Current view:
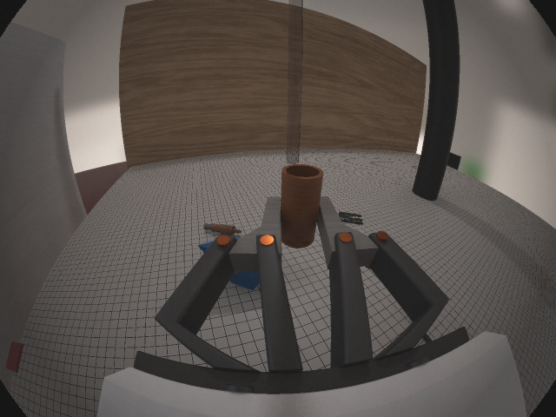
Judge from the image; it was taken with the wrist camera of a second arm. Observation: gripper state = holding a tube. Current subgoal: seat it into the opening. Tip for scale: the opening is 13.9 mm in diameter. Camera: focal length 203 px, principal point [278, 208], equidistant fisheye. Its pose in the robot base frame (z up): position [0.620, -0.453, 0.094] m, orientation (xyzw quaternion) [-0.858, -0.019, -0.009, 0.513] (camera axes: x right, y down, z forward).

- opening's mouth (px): [302, 170]
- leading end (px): [292, 162]
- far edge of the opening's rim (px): [302, 165]
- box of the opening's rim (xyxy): [286, 165, 319, 177]
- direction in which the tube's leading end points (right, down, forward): [-0.01, 0.84, 0.54]
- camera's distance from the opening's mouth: 8.4 cm
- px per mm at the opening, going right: 2.4
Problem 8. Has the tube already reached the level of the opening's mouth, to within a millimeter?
no
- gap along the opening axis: 2.8 mm
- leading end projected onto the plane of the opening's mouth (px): [292, 168]
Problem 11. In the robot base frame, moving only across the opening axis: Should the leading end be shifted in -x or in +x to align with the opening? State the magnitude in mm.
+x, 4.3 mm
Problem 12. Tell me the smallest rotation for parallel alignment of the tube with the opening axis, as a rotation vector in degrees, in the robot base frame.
[-2, 1, 0]
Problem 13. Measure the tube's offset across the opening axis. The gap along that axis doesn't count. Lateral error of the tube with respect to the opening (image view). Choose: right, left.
Left
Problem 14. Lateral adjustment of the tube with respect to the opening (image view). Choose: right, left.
Right
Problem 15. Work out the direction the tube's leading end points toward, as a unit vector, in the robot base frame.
[0.02, 0.08, -1.00]
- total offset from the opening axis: 4.8 mm
